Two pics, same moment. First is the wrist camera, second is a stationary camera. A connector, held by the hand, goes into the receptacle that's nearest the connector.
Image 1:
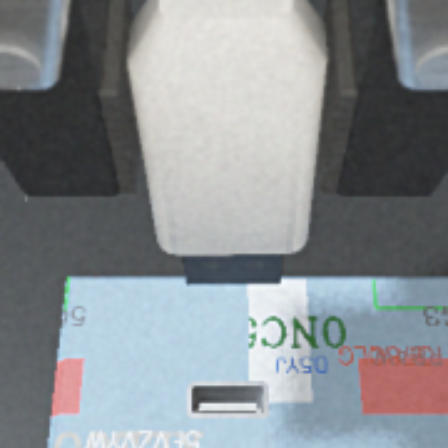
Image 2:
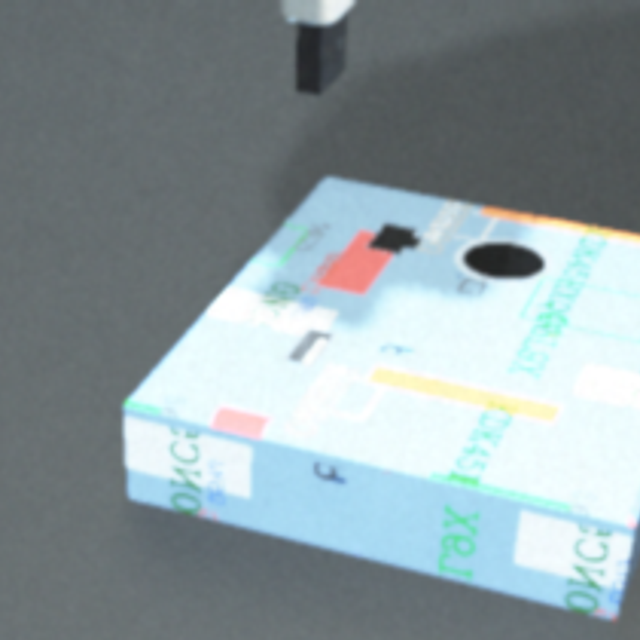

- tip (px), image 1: x=233, y=269
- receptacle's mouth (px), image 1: x=227, y=399
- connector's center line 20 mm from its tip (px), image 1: x=231, y=186
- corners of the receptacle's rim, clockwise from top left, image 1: x=192, y=386, x=263, y=386, x=264, y=413, x=191, y=413
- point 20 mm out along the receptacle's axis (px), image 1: x=227, y=355
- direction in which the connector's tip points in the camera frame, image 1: [0.02, 0.58, 0.82]
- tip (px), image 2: x=320, y=81
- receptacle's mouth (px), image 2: x=310, y=346
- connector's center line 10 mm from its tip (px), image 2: x=322, y=18
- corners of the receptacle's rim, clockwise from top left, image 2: x=310, y=328, x=333, y=334, x=310, y=365, x=286, y=359
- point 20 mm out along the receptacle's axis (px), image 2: x=313, y=244
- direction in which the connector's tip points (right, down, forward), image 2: [-0.02, 0.72, 0.69]
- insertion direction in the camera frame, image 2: [-0.03, 0.73, 0.68]
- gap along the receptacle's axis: 48 mm
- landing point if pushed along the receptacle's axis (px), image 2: x=311, y=344
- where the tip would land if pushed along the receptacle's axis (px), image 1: x=232, y=399
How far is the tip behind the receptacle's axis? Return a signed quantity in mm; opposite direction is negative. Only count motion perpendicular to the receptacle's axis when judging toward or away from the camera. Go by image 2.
1
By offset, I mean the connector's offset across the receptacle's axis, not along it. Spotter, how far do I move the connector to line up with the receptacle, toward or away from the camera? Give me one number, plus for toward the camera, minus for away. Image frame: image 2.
+1 mm
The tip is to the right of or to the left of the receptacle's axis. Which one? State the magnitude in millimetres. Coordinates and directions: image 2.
0 mm
